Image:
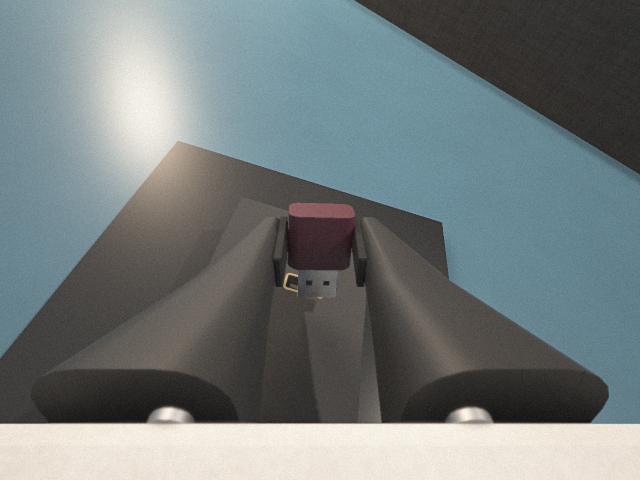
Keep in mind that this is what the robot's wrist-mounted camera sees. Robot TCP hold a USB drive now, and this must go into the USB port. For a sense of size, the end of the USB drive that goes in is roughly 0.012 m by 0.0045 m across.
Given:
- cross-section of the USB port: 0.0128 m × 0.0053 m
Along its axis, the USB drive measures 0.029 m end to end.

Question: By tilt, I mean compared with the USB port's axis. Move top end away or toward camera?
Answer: toward
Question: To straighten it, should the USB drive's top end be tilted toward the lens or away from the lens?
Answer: Toward the lens, 18 degrees.
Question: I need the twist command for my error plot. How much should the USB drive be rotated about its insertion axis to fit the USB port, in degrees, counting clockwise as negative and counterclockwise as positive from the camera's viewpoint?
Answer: -9°
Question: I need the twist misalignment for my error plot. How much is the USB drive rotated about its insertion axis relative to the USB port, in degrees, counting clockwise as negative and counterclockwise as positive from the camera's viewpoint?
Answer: 9°
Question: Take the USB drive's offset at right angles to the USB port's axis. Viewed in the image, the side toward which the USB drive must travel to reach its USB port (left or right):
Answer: Left
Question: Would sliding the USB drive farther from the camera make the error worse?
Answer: No
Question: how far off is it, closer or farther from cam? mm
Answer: closer, 5.2 mm
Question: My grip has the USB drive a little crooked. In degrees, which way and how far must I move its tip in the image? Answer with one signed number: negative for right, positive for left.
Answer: 17°
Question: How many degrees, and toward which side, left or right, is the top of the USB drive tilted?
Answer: 17 degrees, left
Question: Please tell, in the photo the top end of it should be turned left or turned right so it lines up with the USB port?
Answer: right
